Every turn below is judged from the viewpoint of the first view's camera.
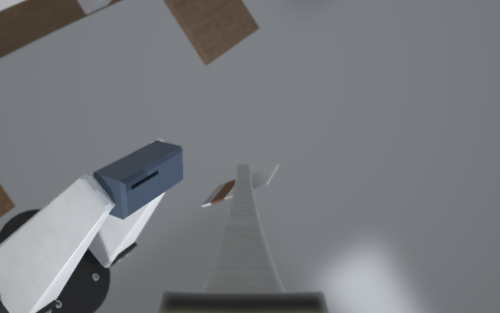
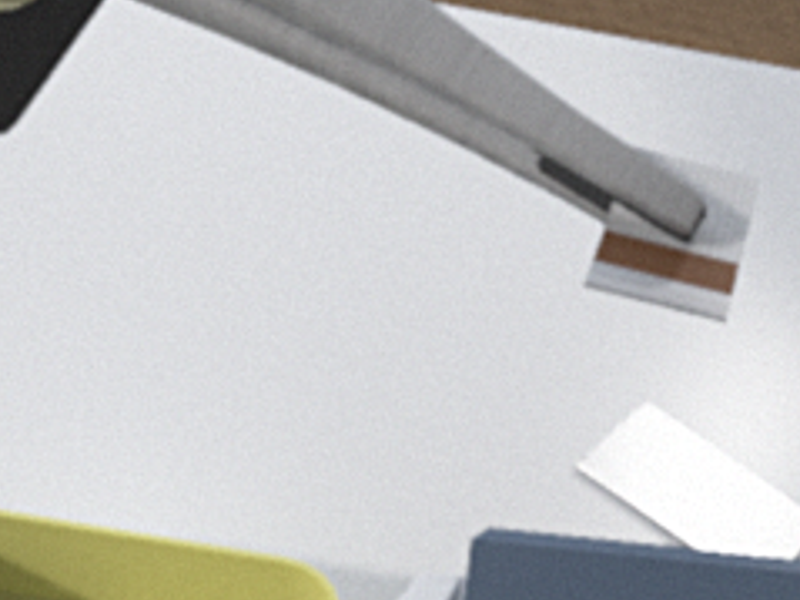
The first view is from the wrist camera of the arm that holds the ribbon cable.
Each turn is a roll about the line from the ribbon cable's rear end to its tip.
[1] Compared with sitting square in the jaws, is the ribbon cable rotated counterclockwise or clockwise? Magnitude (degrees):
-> 1° counterclockwise
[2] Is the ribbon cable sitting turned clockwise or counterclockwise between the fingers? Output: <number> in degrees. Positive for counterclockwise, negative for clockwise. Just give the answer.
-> 1
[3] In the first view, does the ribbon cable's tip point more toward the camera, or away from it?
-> Away
